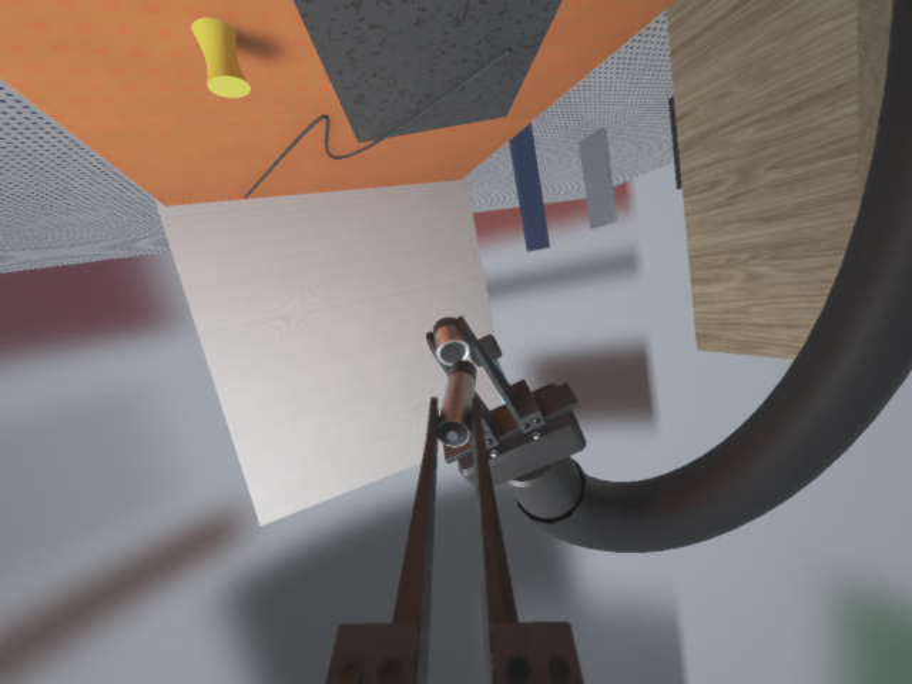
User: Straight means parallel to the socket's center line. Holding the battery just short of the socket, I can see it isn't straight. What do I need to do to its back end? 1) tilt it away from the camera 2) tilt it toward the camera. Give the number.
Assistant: 1
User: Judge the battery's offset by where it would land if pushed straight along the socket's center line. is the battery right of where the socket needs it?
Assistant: yes
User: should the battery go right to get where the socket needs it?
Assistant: no
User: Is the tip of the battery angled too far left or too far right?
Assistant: Too far right
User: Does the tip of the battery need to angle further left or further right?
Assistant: Further left
